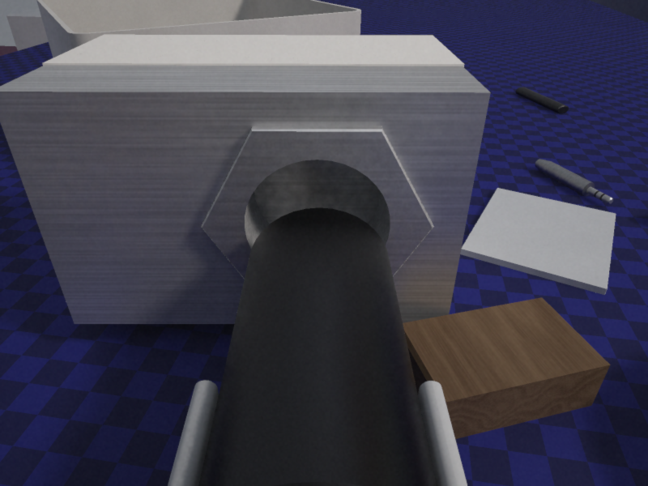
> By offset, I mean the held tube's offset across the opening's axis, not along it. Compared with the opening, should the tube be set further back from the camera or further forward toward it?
Further forward
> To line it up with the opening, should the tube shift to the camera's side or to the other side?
the camera's side
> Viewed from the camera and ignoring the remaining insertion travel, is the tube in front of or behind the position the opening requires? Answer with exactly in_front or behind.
behind
